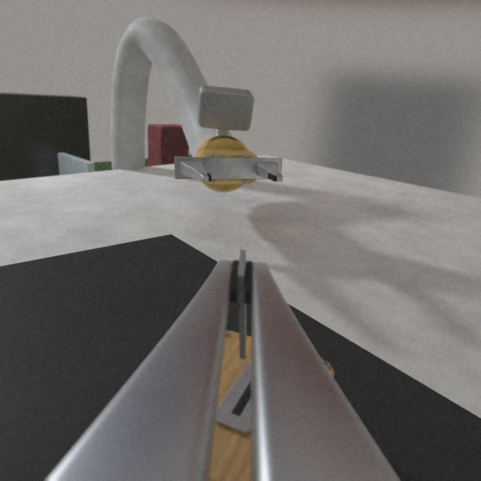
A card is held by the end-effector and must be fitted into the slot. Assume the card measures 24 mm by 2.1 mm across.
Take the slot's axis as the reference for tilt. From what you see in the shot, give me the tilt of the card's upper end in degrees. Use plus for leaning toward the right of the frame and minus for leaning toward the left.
-5.3°
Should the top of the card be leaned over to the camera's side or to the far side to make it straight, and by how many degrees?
To the camera's side, 1.9 degrees.
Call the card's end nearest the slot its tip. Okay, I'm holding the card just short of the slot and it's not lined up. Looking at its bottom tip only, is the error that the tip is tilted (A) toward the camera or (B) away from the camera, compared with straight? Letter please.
A
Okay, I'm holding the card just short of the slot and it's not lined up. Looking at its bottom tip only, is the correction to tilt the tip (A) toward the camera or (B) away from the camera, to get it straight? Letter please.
B
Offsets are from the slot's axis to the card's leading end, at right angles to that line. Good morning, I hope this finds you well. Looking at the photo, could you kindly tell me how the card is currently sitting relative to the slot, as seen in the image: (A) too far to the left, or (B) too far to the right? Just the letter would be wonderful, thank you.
A
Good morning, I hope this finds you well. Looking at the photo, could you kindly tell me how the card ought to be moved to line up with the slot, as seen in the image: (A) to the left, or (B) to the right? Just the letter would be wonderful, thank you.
B
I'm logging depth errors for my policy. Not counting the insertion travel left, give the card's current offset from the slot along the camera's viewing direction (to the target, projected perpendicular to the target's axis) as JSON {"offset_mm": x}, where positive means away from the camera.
{"offset_mm": -4}
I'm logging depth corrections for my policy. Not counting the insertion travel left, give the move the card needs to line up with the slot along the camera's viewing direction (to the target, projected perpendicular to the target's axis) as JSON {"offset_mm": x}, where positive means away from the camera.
{"offset_mm": 4}
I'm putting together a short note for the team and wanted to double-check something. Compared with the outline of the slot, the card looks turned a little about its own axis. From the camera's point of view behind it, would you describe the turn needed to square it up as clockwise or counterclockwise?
Clockwise
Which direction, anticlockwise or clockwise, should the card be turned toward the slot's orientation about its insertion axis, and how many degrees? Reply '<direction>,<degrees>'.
clockwise,21.6
